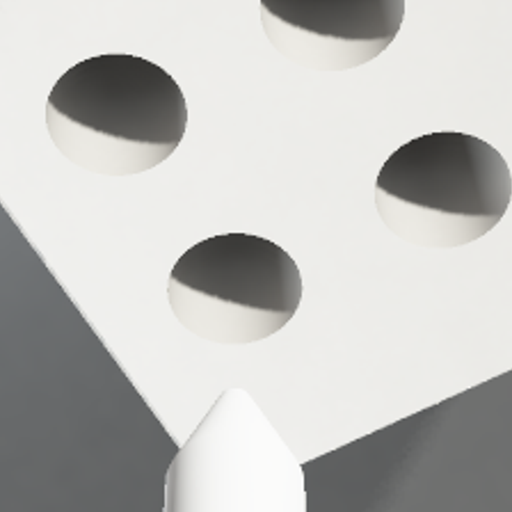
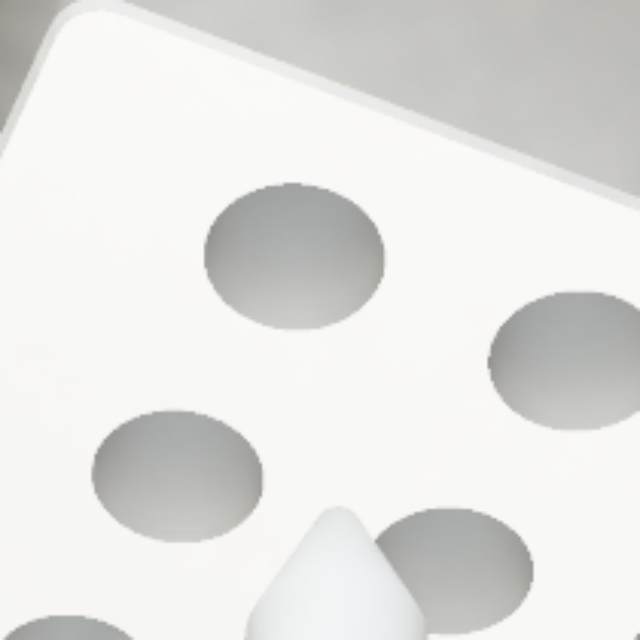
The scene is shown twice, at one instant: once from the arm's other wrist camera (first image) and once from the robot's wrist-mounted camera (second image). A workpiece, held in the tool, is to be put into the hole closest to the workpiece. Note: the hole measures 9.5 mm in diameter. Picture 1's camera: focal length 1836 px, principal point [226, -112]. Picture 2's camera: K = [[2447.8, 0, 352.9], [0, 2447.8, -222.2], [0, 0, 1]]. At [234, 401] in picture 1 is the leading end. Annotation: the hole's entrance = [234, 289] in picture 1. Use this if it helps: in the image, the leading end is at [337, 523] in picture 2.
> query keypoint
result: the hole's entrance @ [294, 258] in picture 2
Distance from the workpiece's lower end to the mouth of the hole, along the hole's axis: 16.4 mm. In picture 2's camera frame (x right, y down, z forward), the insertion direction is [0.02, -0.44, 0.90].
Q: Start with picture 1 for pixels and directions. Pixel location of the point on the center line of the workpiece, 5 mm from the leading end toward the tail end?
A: [234, 458]
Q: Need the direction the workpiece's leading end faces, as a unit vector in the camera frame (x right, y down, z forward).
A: [0.00, -0.42, 0.91]
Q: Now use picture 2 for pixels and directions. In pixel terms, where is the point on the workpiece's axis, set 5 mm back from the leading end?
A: [336, 600]
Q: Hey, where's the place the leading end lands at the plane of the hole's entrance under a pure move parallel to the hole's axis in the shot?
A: [346, 300]
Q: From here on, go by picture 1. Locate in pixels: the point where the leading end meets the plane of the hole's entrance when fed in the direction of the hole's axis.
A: [227, 244]
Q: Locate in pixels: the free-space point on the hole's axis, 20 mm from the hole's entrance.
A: [244, 490]
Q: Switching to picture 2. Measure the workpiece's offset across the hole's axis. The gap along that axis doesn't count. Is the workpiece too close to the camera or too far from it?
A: Too far
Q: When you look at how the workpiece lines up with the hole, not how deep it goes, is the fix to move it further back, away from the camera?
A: No
